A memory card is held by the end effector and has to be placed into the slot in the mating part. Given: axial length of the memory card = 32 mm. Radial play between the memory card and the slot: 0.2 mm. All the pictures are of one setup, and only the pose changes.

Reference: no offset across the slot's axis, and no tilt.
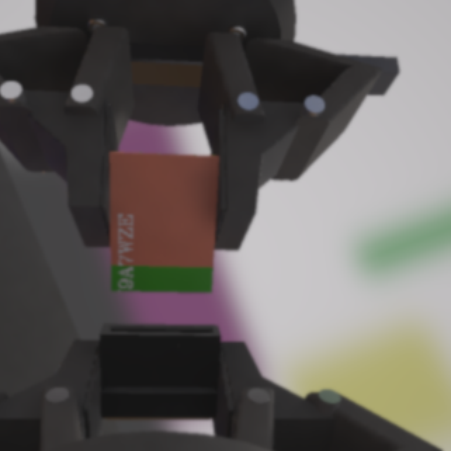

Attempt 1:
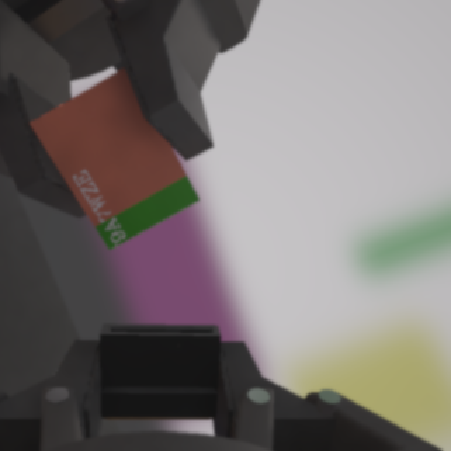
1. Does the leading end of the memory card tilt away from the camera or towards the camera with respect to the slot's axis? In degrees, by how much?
away, 3.3°
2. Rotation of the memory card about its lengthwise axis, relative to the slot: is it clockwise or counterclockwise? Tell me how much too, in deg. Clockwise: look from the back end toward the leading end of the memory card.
counterclockwise, 0.8°

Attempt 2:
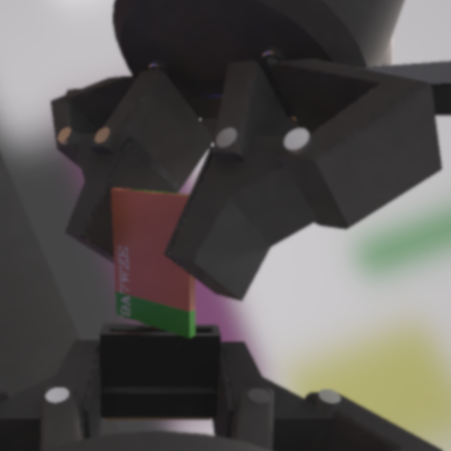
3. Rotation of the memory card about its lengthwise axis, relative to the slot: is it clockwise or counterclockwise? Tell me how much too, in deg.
clockwise, 41.8°

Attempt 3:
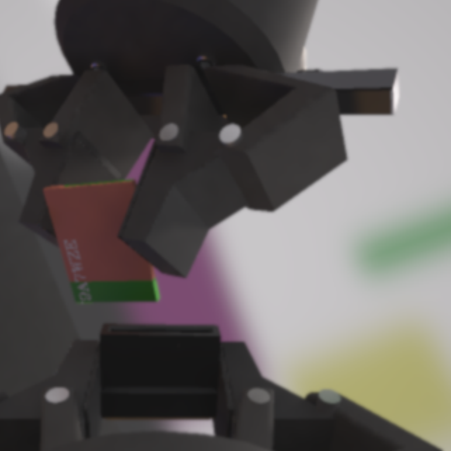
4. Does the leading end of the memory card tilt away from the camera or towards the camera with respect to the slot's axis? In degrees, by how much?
away, 8.1°
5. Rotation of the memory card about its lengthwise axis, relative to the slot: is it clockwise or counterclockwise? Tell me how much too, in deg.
clockwise, 19.1°

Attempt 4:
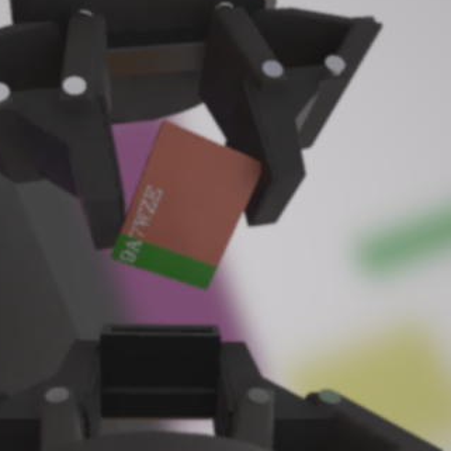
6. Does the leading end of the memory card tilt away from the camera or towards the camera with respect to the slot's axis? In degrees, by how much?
away, 3.3°
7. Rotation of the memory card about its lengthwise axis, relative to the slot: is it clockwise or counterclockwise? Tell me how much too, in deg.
counterclockwise, 9.1°

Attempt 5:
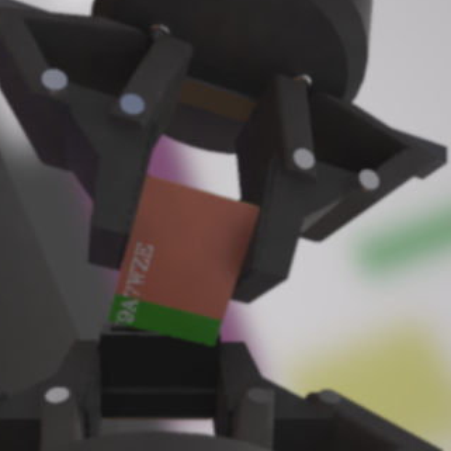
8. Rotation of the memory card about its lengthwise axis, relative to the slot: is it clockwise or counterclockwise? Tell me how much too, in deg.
counterclockwise, 1.8°

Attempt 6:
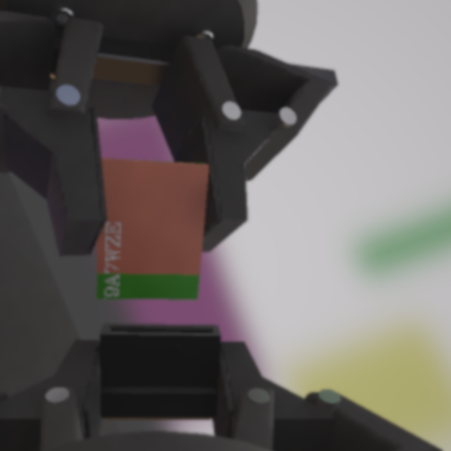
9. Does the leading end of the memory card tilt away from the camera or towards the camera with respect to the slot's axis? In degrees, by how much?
away, 2.6°
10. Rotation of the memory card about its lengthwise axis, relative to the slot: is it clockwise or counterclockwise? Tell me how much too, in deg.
counterclockwise, 7.6°

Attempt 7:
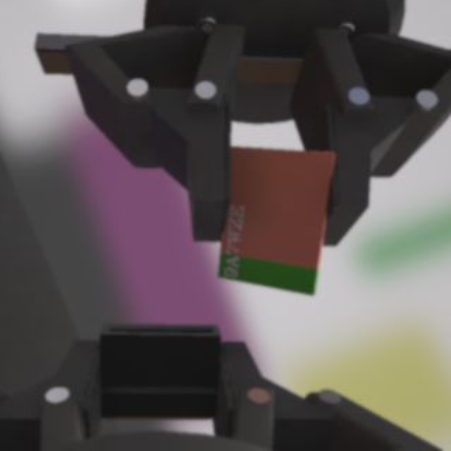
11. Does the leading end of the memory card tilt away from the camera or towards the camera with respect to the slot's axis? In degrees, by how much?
towards, 0.7°
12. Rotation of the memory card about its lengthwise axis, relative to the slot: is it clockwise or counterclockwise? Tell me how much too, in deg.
clockwise, 30.0°
